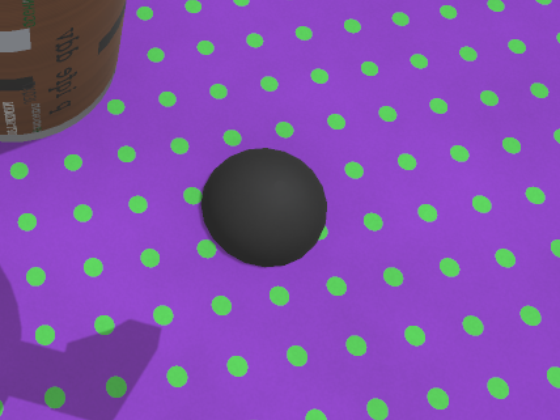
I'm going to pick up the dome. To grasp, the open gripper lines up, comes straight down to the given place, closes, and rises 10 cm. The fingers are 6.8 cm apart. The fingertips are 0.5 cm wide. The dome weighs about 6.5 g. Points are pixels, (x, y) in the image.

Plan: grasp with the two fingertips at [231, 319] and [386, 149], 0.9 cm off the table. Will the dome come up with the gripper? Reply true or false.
false
